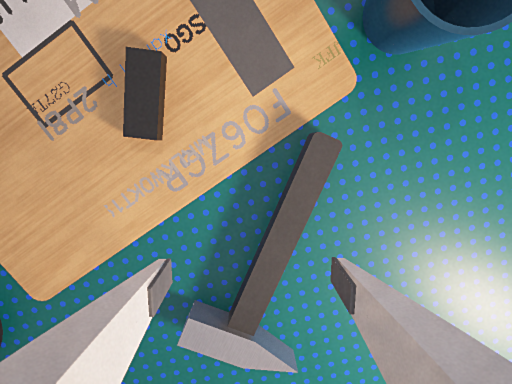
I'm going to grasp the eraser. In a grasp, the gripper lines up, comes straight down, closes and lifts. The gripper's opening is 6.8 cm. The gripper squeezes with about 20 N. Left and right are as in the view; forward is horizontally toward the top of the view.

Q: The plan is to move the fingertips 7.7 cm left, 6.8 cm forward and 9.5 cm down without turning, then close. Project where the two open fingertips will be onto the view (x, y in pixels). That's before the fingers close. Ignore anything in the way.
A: (93, 121) and (190, 121)

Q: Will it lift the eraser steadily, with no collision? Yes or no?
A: Yes

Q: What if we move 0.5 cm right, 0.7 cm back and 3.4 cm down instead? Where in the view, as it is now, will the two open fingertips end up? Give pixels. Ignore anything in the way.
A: (199, 254) and (322, 253)

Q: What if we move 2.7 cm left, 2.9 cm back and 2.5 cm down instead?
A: (135, 300) and (264, 299)
